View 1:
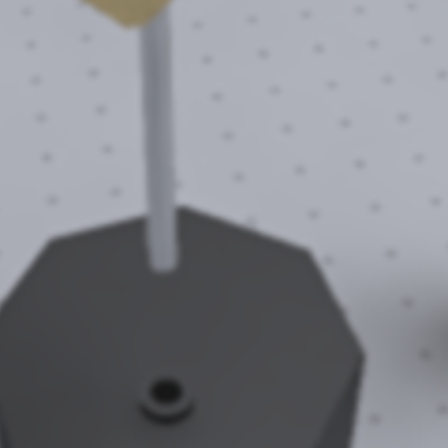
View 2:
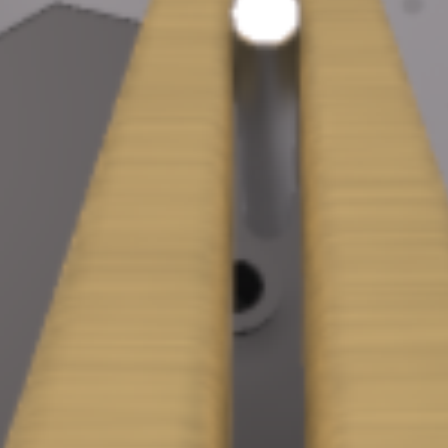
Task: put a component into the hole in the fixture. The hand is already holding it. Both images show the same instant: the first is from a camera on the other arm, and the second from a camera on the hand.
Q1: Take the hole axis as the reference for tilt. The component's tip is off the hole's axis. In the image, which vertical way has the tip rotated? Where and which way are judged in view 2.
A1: Up
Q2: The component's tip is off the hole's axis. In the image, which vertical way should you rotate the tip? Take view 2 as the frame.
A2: Down
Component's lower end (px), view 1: [162, 263]
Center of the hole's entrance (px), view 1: [166, 391]
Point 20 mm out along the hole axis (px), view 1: [164, 313]
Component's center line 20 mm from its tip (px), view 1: [159, 155]
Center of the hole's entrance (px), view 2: [236, 285]
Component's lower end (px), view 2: [267, 217]
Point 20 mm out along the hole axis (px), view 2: [254, 245]
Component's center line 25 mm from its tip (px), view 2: [266, 154]
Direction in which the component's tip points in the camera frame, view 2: [-0.01, 0.42, 0.91]
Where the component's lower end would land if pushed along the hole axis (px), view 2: [236, 284]
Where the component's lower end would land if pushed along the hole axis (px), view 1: [167, 392]
